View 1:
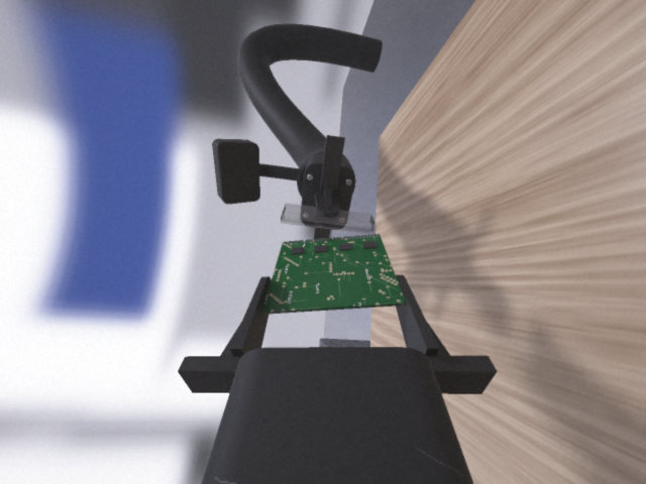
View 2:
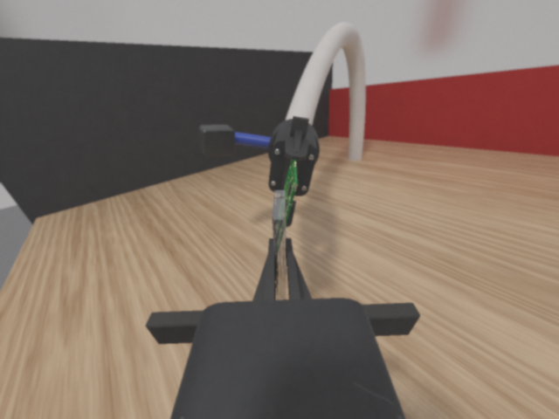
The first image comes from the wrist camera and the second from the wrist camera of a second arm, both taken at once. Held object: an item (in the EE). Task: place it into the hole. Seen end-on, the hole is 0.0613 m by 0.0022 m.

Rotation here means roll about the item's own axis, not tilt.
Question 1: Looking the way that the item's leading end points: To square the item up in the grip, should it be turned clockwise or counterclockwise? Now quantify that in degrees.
4 degrees clockwise
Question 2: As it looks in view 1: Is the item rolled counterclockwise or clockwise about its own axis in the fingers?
Counterclockwise
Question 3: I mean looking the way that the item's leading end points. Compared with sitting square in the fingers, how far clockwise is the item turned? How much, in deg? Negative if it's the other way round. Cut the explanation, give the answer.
-4
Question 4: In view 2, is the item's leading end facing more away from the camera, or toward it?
Toward
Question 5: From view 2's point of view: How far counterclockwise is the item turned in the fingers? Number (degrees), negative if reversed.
-4
